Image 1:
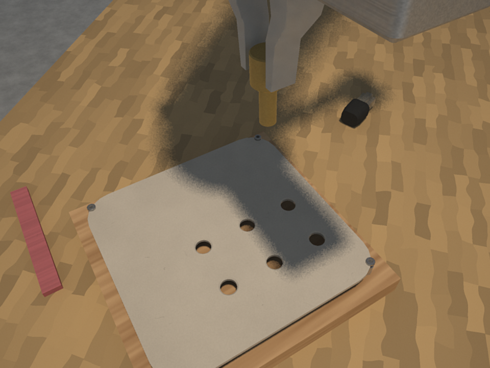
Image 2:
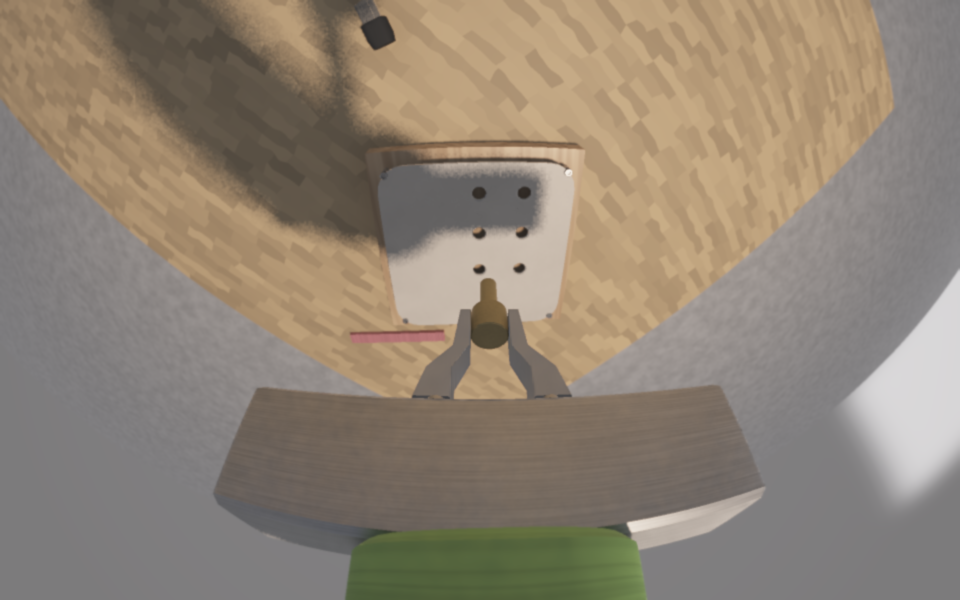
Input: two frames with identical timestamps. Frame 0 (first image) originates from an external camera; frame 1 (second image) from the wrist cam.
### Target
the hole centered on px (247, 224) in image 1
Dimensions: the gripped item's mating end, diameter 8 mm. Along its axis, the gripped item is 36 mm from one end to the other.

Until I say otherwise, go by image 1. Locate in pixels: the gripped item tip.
(267, 121)
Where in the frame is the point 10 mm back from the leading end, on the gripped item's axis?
(267, 103)
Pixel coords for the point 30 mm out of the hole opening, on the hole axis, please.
(247, 191)
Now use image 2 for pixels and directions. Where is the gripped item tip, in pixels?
(488, 284)
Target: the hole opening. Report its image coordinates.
(479, 234)
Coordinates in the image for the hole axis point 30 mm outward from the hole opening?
(481, 257)
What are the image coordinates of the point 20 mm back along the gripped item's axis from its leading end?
(488, 311)
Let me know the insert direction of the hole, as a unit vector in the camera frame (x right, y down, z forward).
[-0.05, -0.62, 0.78]
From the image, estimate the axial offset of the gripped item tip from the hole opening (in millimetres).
73.9 mm
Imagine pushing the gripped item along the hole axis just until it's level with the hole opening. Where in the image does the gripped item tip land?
(479, 219)
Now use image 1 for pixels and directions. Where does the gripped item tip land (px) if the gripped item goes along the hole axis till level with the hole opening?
(263, 216)
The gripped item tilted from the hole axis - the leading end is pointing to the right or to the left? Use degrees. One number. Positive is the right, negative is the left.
+2
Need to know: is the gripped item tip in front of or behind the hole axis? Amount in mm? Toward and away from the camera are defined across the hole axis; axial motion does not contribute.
Behind, 5.7 mm
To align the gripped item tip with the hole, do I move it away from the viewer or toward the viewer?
Toward
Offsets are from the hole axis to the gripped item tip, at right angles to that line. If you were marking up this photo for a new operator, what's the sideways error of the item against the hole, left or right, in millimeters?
Right, 9.6 mm
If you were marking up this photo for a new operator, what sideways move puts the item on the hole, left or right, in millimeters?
Left, 9.6 mm
